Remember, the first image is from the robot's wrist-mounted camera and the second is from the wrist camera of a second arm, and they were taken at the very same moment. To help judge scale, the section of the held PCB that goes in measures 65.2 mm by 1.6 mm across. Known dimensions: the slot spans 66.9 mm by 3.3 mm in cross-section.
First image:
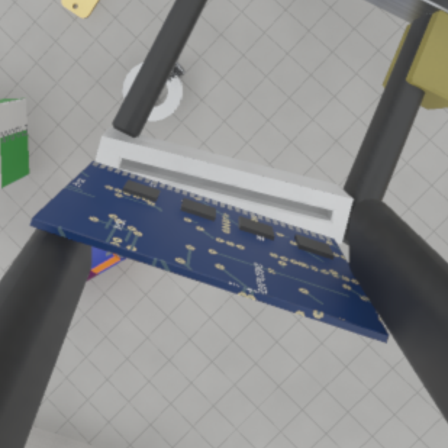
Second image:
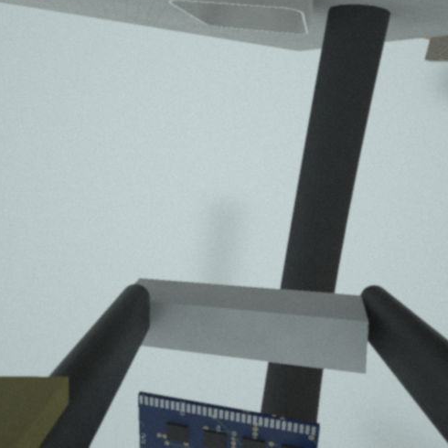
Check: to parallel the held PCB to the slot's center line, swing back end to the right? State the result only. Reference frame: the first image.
Yes
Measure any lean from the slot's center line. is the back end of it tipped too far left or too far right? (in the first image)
left
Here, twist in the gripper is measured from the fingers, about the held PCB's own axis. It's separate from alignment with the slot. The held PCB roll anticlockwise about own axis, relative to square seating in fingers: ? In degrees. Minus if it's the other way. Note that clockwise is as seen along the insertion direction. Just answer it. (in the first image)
-17
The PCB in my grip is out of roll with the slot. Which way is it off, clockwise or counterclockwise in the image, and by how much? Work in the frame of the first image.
Clockwise, by 3°.
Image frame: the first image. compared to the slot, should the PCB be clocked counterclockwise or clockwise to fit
counterclockwise
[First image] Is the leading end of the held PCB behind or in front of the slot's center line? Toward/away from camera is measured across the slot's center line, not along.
In front
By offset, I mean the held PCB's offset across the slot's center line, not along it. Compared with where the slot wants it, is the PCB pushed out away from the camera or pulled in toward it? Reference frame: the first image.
Pulled in
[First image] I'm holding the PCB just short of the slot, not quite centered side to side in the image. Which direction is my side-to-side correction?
Rightward.
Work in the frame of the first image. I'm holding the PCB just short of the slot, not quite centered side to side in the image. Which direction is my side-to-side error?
Leftward.
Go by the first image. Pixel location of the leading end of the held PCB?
[211, 202]
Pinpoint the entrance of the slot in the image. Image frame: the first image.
[226, 190]
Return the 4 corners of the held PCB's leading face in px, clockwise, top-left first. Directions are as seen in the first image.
[97, 161], [329, 236], [328, 242], [95, 167]
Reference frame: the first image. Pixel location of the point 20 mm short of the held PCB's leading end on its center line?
[210, 228]
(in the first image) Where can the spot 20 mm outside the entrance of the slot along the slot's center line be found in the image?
[233, 210]
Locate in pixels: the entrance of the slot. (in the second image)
[243, 344]
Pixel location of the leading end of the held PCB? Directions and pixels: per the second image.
[225, 407]
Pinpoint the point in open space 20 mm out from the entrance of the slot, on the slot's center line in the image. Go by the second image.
[245, 394]
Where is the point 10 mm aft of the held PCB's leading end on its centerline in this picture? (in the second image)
[224, 430]
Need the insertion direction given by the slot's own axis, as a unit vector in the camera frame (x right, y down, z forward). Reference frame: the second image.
[-0.04, -0.98, -0.19]
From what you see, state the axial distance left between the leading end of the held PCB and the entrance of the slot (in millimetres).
25
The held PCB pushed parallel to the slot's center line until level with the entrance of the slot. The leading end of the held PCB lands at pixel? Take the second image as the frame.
[222, 346]
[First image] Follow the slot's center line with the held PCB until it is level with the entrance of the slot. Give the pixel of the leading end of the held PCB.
[206, 178]
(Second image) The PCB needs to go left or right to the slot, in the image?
Right
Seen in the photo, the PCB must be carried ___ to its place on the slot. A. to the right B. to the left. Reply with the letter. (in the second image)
A
